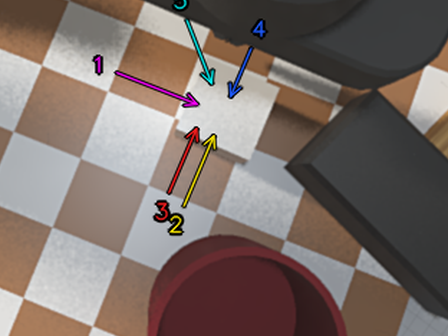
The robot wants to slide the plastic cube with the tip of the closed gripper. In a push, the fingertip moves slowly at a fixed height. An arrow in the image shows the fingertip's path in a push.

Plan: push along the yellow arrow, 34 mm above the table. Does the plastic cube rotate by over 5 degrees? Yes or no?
No
